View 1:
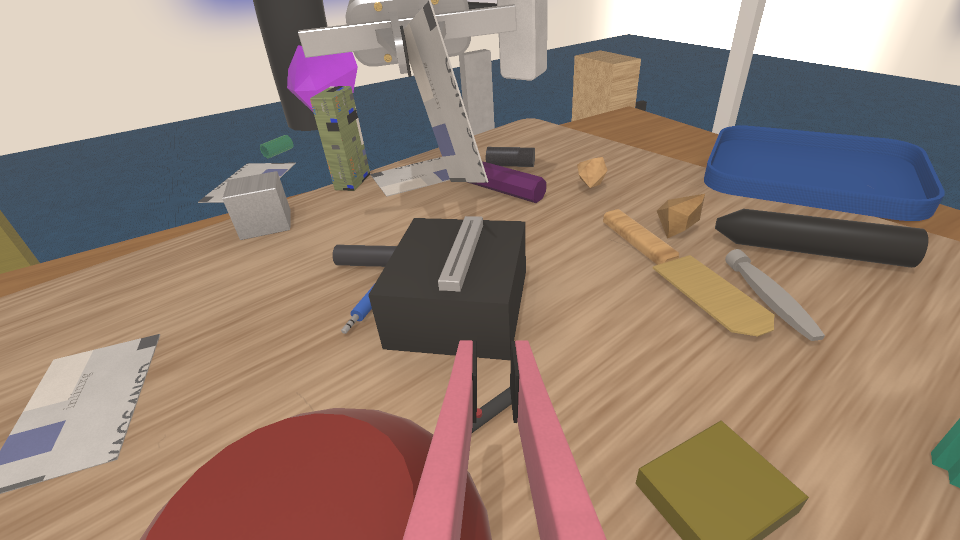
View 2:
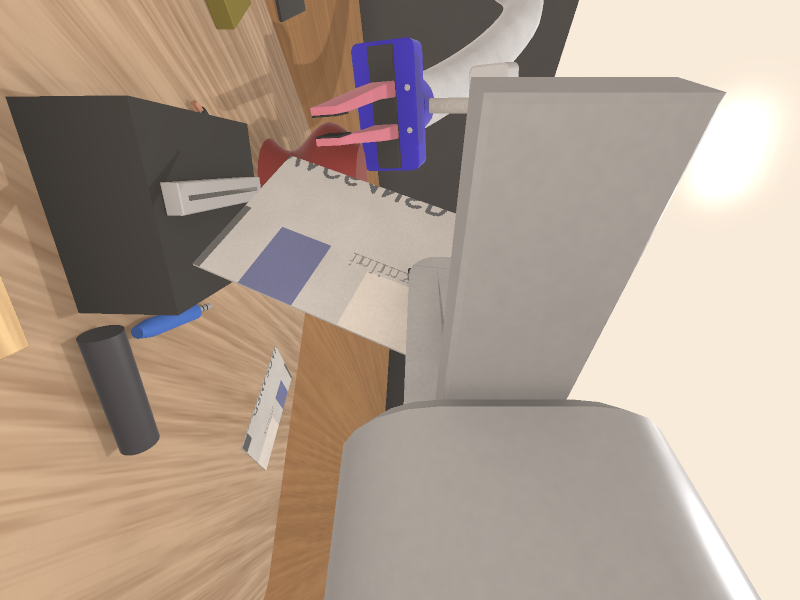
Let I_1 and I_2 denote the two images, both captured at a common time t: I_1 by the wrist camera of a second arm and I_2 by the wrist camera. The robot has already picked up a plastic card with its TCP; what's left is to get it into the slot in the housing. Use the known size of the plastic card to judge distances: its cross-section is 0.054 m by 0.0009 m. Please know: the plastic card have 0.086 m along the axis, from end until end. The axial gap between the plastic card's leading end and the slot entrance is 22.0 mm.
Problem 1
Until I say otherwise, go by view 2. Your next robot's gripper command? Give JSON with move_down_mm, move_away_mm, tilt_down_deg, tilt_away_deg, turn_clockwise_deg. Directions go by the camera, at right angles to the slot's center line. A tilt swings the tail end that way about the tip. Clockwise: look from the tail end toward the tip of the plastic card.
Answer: {"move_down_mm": -4.2, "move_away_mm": 31.0, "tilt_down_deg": -18, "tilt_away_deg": 12, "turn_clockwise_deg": 38}
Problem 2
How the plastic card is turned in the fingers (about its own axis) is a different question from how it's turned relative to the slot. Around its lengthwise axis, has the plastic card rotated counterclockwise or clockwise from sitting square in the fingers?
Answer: Counterclockwise
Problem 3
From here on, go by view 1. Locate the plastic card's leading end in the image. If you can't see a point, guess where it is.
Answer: (467, 182)
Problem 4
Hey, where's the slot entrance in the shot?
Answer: (462, 245)
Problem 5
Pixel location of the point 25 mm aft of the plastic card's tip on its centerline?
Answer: (453, 138)
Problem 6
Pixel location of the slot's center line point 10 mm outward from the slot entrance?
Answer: (460, 229)
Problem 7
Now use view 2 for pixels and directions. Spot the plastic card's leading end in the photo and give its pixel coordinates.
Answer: (246, 204)
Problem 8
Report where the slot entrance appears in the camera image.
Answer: (228, 192)
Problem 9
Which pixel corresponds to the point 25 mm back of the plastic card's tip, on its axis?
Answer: (313, 229)
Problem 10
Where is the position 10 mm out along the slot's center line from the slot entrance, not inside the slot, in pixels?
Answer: (252, 192)
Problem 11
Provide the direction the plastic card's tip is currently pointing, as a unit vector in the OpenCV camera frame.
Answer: [-0.92, -0.37, 0.15]
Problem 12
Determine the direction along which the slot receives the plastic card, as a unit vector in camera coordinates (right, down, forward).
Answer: [-1.00, -0.02, 0.05]
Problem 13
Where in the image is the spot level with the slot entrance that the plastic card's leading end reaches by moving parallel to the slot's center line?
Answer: (182, 204)
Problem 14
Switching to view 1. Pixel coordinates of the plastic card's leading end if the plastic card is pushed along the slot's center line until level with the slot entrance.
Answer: (471, 216)
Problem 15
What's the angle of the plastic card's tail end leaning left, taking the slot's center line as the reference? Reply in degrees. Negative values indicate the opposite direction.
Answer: 13
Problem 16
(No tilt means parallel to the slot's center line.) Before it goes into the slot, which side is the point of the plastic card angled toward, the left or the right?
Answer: It's angled toward the right.
